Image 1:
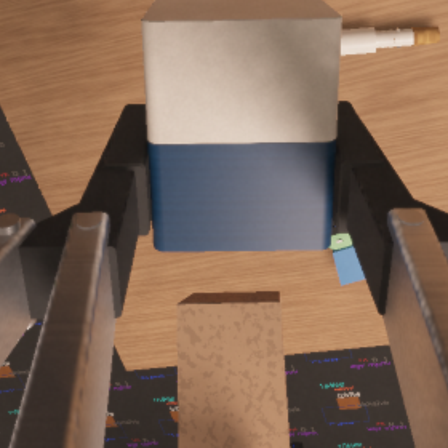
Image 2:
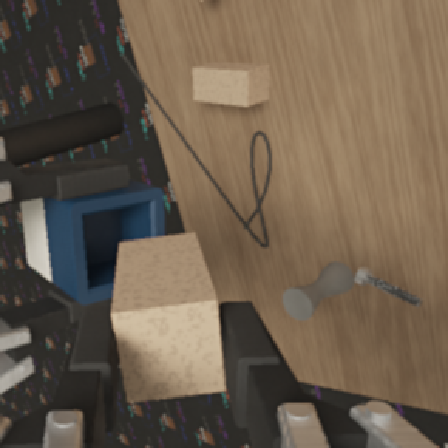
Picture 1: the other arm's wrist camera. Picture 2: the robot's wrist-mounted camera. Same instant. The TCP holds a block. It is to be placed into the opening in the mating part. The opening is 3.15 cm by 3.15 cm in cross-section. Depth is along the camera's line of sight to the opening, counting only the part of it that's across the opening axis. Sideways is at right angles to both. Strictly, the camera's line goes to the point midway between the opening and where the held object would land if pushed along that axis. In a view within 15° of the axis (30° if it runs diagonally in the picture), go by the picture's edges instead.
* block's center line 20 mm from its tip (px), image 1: (235, 372)
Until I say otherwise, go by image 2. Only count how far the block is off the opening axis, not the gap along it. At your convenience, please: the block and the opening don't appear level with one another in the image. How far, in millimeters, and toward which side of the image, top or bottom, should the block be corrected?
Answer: Toward the top, 2 mm
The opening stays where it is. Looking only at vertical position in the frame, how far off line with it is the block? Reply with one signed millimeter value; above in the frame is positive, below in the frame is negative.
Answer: -2 mm
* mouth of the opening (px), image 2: (121, 246)
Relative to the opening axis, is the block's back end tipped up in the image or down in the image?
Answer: down
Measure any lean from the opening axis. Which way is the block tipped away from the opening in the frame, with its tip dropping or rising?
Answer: rising
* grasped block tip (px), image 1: (231, 296)
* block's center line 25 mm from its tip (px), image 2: (164, 298)
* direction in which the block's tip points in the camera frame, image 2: [0.00, -0.38, 0.93]
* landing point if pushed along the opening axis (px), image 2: (121, 251)
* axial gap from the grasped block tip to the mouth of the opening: 0.030 m
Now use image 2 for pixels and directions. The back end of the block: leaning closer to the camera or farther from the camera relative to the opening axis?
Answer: closer
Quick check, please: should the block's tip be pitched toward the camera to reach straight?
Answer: Yes
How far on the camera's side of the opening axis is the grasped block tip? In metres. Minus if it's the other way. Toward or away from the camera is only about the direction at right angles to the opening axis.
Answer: -0.001
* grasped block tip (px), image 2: (161, 272)
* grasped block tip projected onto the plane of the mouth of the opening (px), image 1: (231, 205)
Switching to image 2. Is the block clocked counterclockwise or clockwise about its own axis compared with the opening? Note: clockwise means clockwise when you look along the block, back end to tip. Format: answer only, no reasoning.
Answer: counterclockwise
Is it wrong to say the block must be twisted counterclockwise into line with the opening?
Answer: Yes
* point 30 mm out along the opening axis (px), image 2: (162, 267)
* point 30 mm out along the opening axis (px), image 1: (239, 297)
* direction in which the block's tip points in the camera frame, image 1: [-0.03, -0.96, 0.28]
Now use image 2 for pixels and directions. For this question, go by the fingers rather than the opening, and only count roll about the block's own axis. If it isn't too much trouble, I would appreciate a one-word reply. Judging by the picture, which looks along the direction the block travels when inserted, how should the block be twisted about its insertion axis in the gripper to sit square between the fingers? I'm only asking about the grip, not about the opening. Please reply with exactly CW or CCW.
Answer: CW
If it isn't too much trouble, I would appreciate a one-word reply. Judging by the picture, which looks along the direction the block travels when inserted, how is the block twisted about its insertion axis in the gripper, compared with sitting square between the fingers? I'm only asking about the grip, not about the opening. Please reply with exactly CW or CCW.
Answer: CCW
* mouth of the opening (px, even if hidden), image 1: (238, 205)
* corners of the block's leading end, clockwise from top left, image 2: (119, 242), (194, 232), (202, 301), (130, 310)
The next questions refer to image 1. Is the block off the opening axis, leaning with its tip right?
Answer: no
